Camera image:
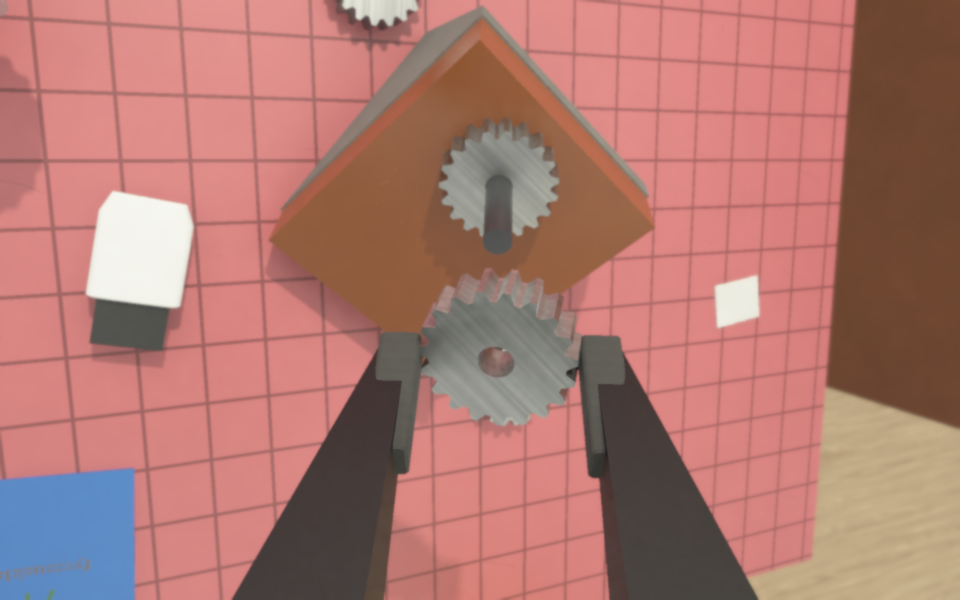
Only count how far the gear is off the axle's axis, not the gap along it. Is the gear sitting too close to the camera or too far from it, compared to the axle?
Too far
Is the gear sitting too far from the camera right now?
Yes
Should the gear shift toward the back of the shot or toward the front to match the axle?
Toward the front
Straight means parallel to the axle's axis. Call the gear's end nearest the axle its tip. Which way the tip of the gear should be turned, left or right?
It should be turned to the left.
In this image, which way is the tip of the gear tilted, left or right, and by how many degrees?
Right, 10 degrees
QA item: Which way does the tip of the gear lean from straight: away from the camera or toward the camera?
The tip leans 5° away from the camera.
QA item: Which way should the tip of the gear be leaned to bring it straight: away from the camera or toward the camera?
The tip should be leaned 5° toward the camera.
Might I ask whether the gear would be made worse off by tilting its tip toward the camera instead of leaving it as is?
No
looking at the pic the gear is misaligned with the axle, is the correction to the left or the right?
to the left
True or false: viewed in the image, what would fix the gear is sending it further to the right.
False
